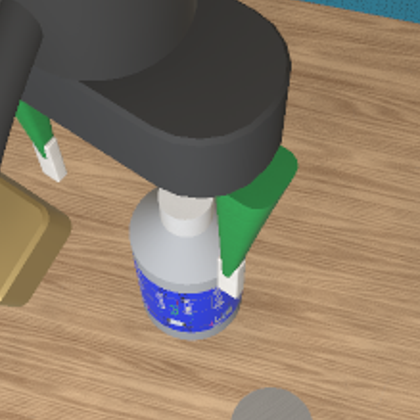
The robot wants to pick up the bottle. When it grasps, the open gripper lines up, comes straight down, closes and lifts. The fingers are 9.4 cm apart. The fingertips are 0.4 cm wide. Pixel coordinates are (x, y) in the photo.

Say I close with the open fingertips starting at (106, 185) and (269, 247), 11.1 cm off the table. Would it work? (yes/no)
yes
